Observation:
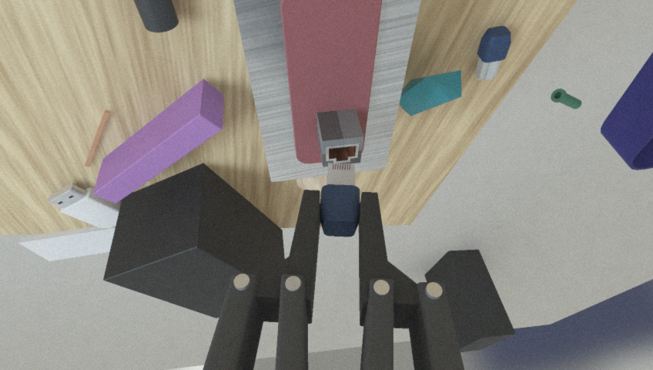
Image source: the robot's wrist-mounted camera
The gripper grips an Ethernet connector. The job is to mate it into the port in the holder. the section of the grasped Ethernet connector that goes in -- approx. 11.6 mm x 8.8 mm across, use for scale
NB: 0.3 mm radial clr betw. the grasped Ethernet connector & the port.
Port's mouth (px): [342, 152]
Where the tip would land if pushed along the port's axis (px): [338, 154]
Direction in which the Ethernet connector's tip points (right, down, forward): [0.05, -0.74, 0.68]
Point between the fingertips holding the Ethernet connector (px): [340, 206]
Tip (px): [341, 168]
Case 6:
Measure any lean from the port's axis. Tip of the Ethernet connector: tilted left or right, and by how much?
Right by 10.2°
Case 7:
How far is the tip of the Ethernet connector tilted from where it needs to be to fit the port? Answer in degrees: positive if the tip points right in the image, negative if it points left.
+10.2°
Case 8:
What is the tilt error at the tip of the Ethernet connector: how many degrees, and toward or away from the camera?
8.2° away from the camera
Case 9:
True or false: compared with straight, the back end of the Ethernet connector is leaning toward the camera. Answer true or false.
true
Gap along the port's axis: 8 mm
